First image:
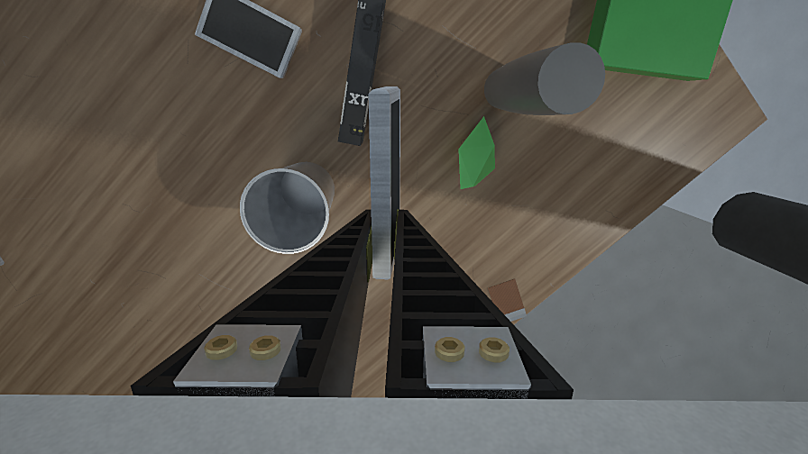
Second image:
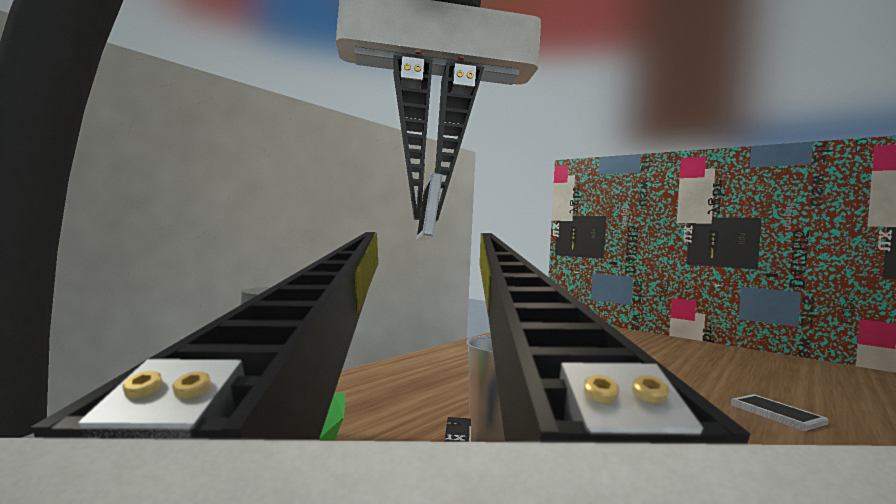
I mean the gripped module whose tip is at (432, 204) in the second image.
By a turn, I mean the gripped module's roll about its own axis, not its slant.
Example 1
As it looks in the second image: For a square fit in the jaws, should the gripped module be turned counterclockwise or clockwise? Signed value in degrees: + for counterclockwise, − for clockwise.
4.3

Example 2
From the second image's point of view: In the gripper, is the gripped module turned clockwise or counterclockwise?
clockwise

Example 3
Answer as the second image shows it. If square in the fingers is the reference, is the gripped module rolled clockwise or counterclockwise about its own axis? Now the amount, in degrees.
clockwise, 4.3 degrees

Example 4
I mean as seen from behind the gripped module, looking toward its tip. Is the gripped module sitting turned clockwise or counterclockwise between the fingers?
counterclockwise
